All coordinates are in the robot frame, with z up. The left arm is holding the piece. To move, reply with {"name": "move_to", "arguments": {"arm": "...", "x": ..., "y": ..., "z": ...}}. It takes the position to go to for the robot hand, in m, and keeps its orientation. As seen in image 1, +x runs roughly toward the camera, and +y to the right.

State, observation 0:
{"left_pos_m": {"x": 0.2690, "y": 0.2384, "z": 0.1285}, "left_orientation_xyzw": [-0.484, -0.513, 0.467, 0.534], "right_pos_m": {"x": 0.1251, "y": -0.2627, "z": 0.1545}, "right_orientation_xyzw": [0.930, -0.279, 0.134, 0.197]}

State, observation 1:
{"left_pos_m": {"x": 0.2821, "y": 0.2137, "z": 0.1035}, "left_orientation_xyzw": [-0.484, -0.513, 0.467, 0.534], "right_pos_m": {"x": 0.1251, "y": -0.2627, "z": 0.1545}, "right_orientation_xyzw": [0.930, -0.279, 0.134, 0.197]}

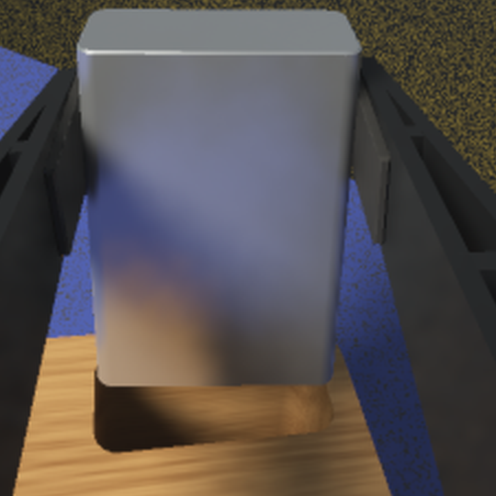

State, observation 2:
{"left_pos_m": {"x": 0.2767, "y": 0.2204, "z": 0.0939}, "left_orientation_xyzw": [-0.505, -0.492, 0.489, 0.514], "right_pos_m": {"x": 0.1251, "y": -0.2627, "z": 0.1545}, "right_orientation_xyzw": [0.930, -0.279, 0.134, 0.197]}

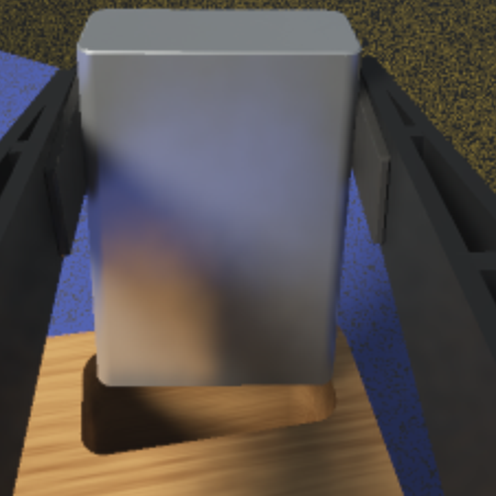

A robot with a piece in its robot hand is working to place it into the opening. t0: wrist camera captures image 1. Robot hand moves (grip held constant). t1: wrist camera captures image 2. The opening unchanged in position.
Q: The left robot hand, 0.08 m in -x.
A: {"name": "move_to", "arguments": {"arm": "left", "x": 0.1967, "y": 0.2204, "z": 0.0939}}
